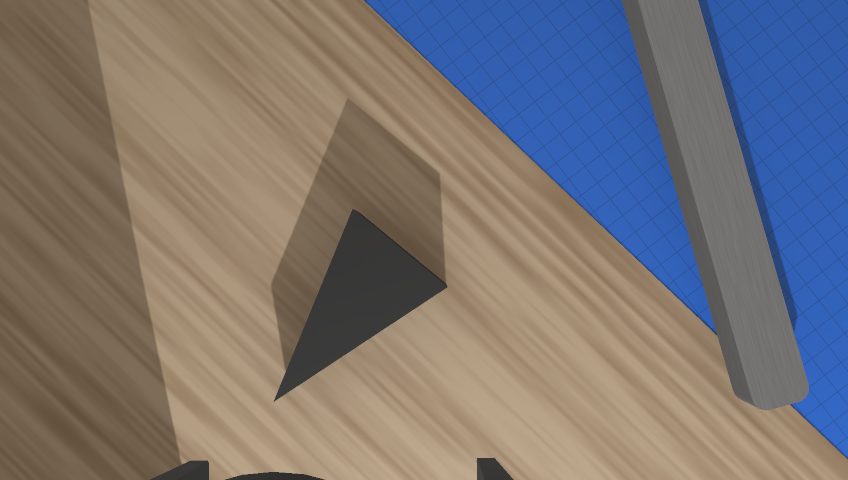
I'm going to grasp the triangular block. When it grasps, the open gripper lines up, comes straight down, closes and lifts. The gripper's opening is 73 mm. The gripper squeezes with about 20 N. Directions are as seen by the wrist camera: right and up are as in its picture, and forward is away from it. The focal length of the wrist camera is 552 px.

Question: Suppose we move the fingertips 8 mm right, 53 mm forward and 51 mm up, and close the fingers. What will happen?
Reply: The fingers miss it, and close on air.

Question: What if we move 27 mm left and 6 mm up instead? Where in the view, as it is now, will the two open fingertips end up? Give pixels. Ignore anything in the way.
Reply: [112, 454] and [379, 452]
